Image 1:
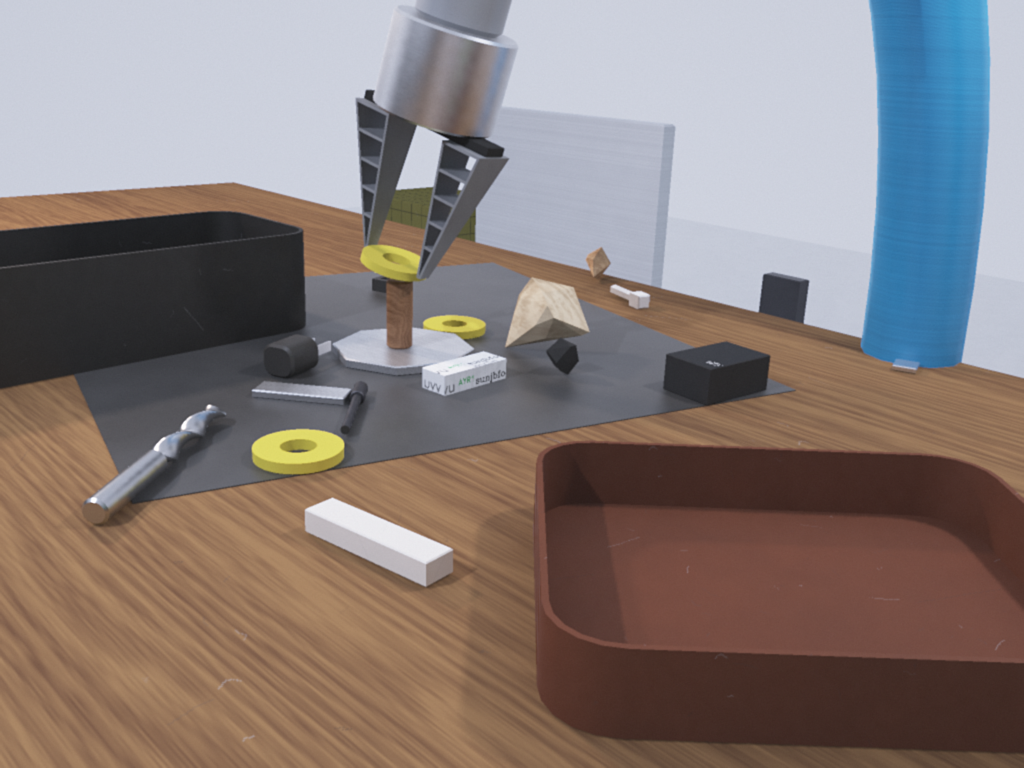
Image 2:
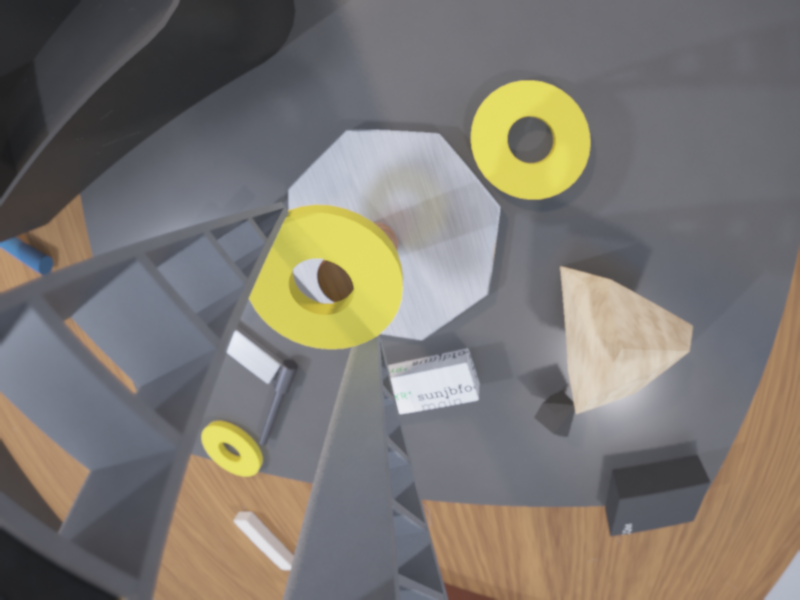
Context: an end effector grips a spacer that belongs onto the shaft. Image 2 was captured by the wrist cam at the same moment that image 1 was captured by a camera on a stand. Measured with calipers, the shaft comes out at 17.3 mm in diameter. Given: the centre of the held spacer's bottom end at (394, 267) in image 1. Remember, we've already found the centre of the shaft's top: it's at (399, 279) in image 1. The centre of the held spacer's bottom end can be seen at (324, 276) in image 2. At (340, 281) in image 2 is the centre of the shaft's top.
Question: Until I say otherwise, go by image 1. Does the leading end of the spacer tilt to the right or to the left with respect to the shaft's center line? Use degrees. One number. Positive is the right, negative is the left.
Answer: -14

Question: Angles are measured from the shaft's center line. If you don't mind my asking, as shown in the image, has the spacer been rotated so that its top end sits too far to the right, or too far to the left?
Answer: Its top end sits 14° too far to the right.

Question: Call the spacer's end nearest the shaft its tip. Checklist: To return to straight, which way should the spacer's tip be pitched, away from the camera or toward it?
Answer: The tip should be pitched 8° toward the camera.

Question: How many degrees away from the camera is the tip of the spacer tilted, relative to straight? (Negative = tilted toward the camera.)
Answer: 8°

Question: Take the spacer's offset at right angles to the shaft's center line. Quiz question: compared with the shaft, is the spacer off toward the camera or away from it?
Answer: Away from it

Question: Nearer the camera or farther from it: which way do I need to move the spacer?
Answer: Nearer the camera.

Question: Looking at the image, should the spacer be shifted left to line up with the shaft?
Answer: No

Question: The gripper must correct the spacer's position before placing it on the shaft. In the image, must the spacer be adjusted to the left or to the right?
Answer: To the right
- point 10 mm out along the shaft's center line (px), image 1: (399, 264)
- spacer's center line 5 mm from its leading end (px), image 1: (396, 260)
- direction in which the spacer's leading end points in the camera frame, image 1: [-0.29, 0.87, 0.41]
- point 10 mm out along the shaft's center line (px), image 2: (329, 293)
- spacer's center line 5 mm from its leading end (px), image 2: (321, 286)
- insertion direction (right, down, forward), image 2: [0.20, -0.39, 0.90]
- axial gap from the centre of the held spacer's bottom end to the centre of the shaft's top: 7.4 mm
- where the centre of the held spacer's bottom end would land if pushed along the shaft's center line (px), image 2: (333, 268)
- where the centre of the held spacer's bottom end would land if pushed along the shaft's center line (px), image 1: (394, 278)
